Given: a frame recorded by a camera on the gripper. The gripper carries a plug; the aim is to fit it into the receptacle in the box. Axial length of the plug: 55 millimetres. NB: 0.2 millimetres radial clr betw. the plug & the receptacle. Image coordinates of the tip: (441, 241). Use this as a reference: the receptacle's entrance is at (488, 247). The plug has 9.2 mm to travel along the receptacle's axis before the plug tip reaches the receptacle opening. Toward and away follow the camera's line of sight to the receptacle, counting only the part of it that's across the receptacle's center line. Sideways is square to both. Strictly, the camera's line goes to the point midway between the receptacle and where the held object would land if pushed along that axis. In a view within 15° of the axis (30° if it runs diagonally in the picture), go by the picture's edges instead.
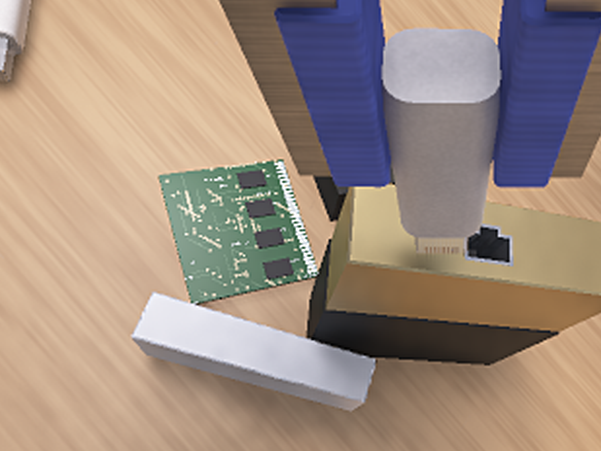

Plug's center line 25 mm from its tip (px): (441, 183)
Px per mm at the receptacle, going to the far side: 3.2
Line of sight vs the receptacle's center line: 33.4°
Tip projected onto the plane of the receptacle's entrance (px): (429, 255)
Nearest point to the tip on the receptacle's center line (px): (503, 233)
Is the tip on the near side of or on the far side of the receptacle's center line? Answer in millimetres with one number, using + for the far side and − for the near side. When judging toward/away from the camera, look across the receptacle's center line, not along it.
-13.9
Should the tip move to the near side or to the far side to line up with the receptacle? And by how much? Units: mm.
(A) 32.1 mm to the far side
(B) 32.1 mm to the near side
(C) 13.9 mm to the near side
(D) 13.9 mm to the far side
D
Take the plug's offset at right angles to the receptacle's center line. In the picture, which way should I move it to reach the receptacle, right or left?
right
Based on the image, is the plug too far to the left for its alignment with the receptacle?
Yes
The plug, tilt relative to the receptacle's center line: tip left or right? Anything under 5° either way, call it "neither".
Right
